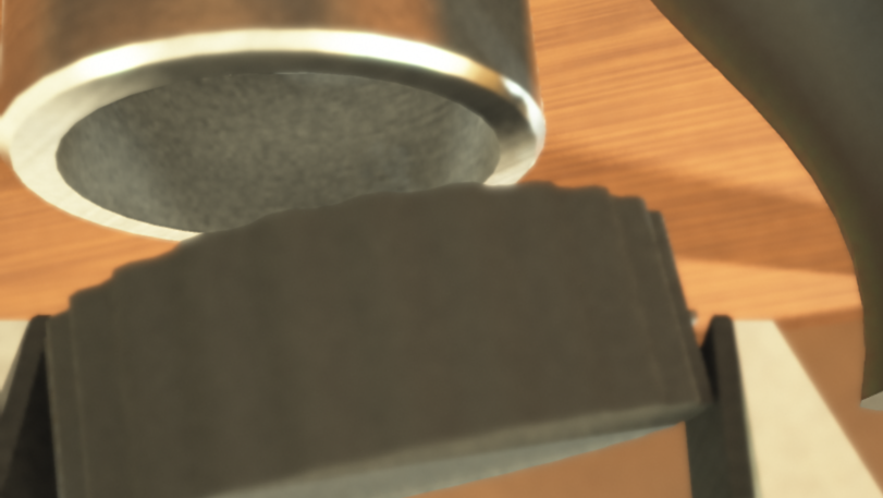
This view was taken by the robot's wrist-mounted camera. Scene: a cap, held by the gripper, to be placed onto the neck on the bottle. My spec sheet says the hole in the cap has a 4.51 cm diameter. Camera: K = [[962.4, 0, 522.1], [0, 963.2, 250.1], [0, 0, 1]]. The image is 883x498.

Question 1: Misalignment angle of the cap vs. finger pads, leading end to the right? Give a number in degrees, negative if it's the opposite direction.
-13
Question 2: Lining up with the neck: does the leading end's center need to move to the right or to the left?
Left
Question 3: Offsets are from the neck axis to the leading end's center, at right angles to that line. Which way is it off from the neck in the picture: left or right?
Right
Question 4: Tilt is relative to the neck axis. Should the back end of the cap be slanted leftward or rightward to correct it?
It should be slanted leftward.
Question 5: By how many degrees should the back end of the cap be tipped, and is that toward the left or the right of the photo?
6°, toward the left.
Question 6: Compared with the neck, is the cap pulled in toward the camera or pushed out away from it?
Pushed out
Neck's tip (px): (290, 171)
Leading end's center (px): (374, 300)
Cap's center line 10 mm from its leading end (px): (396, 415)
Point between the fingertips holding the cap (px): (393, 356)
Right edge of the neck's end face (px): (532, 161)
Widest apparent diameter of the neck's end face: 525 px
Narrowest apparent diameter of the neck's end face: 197 px
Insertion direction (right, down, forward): [-0.11, -0.95, 0.28]
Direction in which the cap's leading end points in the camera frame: [-0.22, -0.94, 0.27]
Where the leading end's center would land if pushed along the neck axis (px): (366, 182)
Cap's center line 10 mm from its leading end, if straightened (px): (382, 417)
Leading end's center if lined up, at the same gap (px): (296, 295)
